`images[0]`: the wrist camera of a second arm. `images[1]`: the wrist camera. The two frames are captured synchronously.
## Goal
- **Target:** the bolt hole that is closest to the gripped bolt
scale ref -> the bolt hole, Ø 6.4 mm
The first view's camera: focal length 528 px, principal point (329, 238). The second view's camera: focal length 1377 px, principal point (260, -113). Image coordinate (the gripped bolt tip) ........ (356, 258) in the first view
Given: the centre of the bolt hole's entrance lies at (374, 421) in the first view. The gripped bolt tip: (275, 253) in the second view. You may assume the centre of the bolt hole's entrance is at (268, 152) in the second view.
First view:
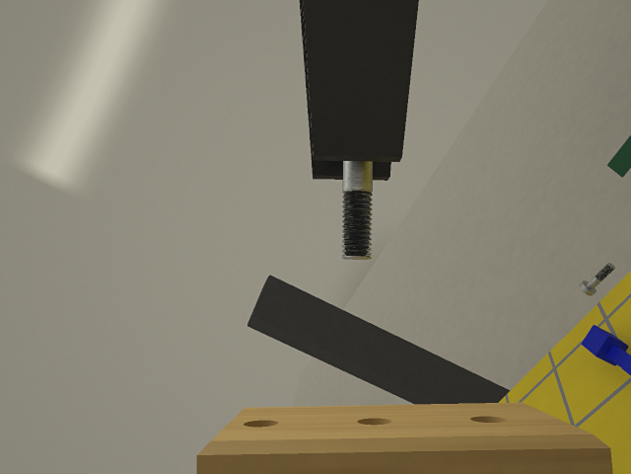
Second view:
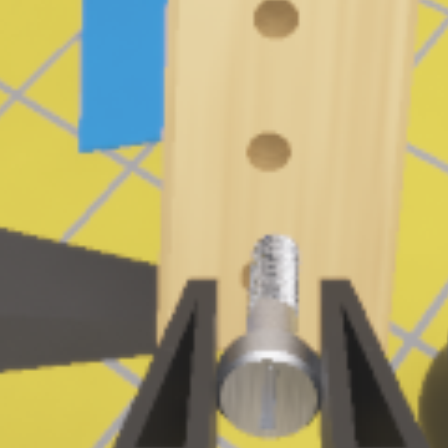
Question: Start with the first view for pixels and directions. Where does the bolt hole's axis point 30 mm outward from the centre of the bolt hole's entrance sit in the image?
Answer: (369, 259)
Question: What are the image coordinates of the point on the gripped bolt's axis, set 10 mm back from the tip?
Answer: (357, 207)
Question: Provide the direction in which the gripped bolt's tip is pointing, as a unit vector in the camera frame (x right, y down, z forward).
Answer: [-0.02, 1.00, -0.09]
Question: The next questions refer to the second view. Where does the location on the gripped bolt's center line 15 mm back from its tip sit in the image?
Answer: (271, 330)
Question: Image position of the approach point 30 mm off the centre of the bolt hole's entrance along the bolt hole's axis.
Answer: (276, 270)
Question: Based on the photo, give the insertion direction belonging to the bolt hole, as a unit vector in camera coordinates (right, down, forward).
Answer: [-0.02, -0.30, 0.95]
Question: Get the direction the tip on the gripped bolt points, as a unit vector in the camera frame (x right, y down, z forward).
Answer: [0.04, -0.34, 0.94]
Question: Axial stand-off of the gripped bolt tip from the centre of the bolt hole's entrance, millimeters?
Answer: 30.1 mm
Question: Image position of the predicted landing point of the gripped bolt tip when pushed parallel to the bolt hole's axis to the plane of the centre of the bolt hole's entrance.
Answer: (268, 136)
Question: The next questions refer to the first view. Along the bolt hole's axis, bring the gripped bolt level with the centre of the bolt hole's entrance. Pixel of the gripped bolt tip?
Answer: (360, 421)
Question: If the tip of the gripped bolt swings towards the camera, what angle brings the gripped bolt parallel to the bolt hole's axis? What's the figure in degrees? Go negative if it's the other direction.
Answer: +3
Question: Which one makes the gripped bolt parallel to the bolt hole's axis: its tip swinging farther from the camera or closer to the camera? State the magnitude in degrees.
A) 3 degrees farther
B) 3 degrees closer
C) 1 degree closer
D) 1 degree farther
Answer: B
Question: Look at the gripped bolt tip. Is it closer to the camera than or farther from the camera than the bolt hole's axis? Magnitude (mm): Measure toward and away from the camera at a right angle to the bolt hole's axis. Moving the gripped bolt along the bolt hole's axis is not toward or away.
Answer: 0.3 mm closer
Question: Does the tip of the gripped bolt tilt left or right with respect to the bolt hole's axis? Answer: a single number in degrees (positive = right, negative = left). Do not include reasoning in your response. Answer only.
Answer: -2
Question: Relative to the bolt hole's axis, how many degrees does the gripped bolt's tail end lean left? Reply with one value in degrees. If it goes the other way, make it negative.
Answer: -2
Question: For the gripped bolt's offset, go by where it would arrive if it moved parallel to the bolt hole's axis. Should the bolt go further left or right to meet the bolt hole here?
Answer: right
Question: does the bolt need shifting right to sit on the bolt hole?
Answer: yes
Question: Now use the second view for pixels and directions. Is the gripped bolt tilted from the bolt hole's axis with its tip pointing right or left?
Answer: Right
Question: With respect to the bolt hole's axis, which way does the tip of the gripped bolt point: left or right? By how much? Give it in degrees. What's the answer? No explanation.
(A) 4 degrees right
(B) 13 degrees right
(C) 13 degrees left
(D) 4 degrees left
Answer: A
